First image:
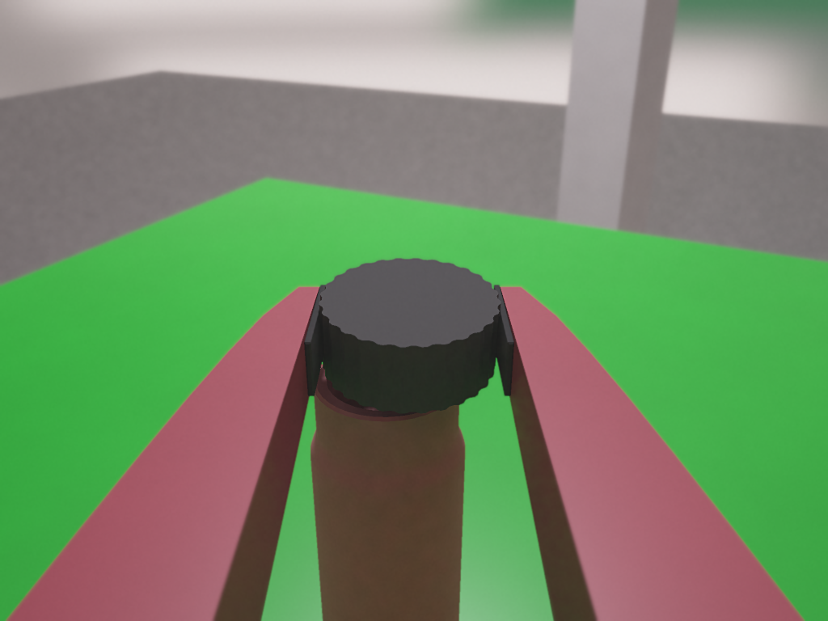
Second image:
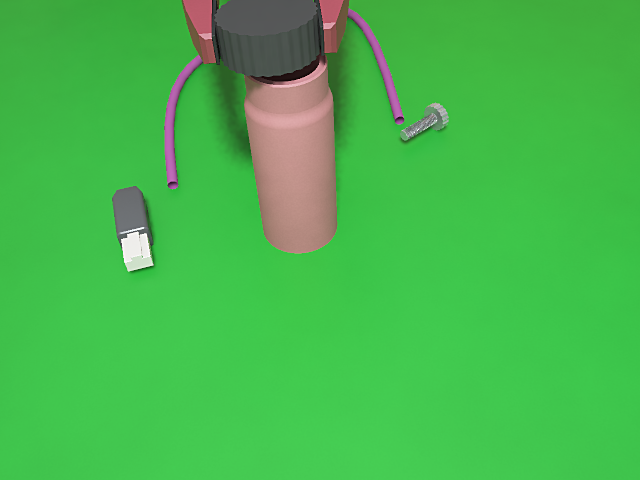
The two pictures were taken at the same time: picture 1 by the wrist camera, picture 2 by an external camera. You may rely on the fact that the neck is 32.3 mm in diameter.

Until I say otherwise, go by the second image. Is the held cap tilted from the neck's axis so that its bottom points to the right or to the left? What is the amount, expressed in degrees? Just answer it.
0.8° right
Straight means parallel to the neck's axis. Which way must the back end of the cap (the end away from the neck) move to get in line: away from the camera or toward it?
Toward it
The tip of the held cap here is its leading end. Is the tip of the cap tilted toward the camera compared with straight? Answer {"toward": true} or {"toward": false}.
{"toward": true}
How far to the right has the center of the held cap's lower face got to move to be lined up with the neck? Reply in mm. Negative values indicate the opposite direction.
4.9
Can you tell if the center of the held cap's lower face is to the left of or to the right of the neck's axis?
left
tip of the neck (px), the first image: (386, 377)
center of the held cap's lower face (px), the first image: (409, 360)
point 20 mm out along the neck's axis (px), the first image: (385, 294)
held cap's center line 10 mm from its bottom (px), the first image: (409, 320)
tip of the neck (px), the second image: (284, 61)
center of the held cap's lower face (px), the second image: (270, 51)
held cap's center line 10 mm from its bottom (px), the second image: (267, 26)
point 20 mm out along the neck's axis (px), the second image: (280, 12)
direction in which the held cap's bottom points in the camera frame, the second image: [0.06, 0.73, 0.68]
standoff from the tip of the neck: 4.5 mm
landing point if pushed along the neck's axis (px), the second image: (271, 62)
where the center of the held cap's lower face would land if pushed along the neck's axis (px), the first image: (409, 377)
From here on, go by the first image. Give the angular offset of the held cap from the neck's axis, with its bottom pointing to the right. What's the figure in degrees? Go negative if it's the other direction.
-0.7
